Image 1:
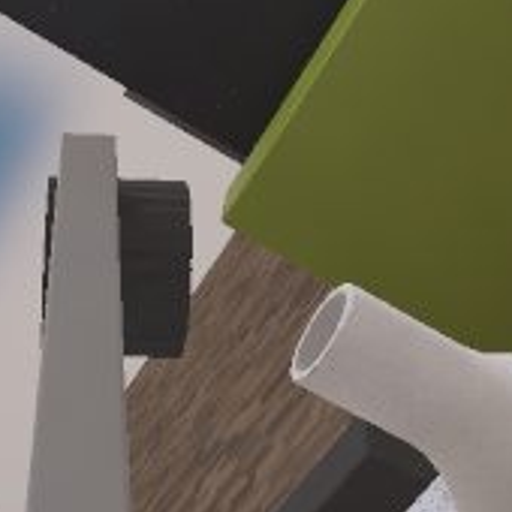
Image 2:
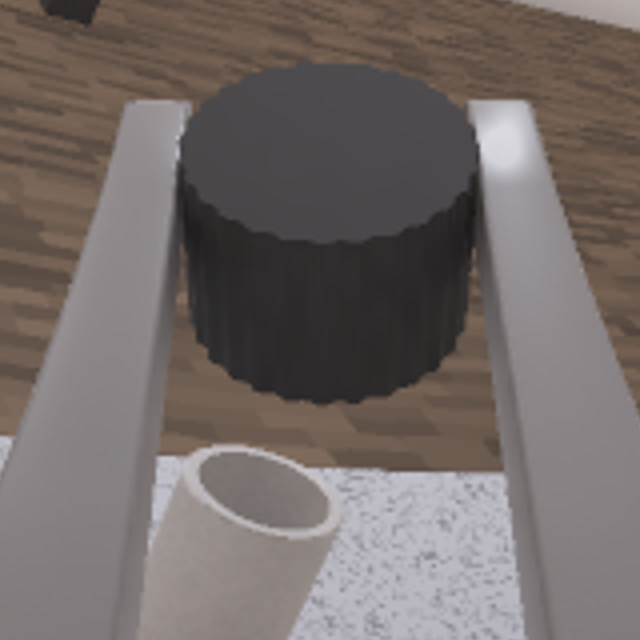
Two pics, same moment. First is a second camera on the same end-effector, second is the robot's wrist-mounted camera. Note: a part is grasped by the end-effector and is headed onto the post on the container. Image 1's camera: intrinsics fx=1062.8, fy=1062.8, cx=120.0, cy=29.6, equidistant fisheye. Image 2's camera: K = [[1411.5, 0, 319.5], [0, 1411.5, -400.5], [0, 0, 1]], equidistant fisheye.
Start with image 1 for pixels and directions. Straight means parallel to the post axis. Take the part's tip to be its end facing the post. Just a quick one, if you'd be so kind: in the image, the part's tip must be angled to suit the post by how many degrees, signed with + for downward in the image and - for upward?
+28°
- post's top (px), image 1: (320, 331)
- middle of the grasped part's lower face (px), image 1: (182, 269)
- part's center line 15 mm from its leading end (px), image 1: (46, 264)
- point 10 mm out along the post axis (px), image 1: (245, 289)
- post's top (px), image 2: (264, 490)
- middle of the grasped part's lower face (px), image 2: (328, 305)
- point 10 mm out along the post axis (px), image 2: (308, 386)
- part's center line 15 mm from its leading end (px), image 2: (329, 146)
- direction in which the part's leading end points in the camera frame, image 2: [0.00, 0.96, 0.27]
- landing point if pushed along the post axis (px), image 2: (250, 493)
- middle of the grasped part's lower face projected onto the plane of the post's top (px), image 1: (313, 343)
